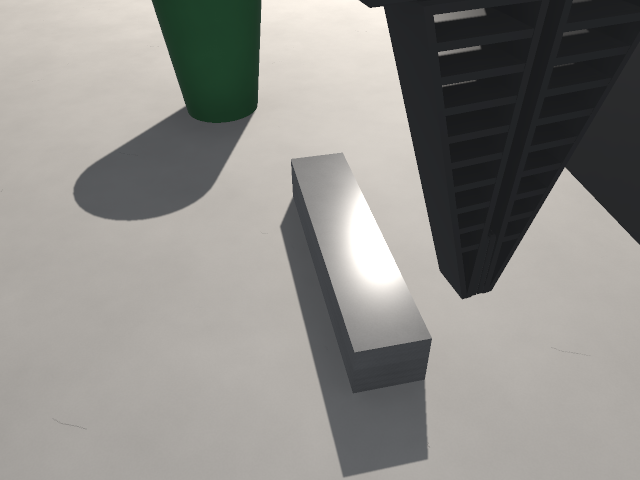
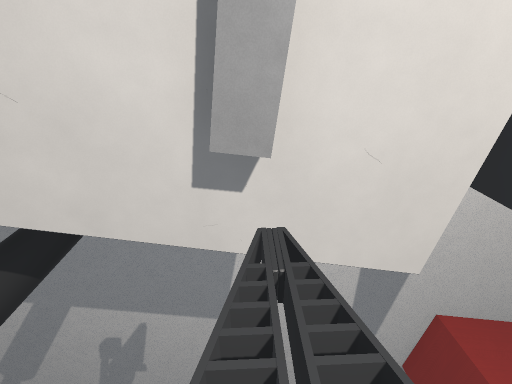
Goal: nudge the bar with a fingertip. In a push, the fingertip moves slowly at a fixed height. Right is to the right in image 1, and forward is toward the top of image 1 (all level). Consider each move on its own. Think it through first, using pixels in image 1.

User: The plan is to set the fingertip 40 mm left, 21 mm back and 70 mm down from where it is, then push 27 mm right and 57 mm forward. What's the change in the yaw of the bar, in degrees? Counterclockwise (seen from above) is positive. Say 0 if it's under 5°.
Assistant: Center of mass: (346, 251)
Path: (346, 447) to (398, 335)
Looking along the push, its line passes 45 mm right of the center of mass.
Pushing on the right turns it counterclockwise.
Answer: 11

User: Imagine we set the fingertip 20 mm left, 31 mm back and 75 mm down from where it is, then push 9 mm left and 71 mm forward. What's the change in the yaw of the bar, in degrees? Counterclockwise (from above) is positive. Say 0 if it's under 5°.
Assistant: Center of mass: (346, 251)
Path: (398, 476) to (364, 335)
The line of the push goes through the center of mass.
That leaves almost no lever to turn it.
Answer: 0

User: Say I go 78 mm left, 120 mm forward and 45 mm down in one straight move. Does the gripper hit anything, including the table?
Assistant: Path of the gripper's tip: (464, 280) to (271, 193)
Height above the table: 82 mm to 36 mm
Nothing is in the way.
Answer: No

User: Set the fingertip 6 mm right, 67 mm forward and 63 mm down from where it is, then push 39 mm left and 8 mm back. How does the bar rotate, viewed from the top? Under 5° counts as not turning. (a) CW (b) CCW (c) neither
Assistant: Center of mass: (346, 251)
Path: (431, 278) to (355, 290)
Looking along the push, its line passes 35 mm left of the center of mass.
Pushing on the left turns it clockwise.
Answer: a

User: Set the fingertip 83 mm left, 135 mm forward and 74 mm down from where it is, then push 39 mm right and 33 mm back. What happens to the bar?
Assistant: Center of mass: (346, 251)
Path: (268, 218) to (331, 252)
The line of the push goes through the center of mass.
The fingertip meets that side 53° from head-on, so it slides along it, and the force ends up left of the center of mass.
That turns it clockwise.
Answer: It slides, and turns clockwise by about 10° (seen from above).
